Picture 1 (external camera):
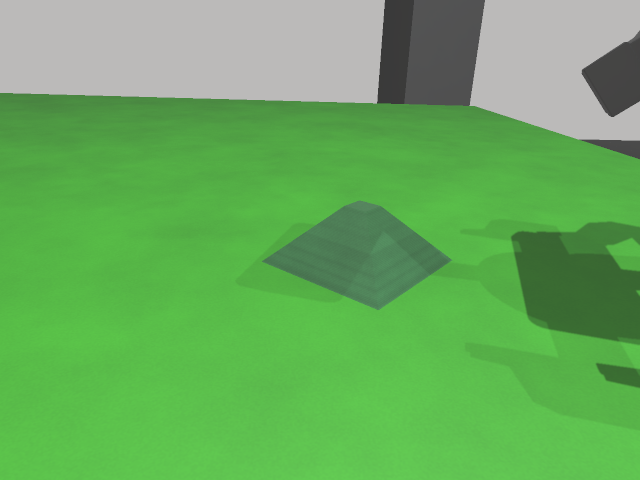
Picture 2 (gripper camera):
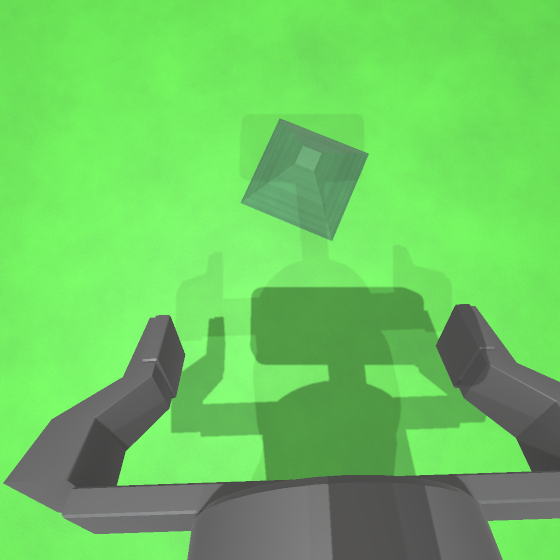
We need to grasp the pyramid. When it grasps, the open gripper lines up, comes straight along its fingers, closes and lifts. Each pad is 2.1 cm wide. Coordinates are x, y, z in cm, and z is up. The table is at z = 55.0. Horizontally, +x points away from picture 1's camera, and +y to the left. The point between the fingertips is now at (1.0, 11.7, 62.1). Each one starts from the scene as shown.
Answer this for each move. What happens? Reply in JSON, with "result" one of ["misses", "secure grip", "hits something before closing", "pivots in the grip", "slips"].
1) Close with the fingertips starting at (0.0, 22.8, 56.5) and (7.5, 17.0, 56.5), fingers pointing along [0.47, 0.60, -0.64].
{"result": "slips"}
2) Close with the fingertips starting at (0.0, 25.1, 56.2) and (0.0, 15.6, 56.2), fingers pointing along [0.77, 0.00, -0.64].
{"result": "misses"}
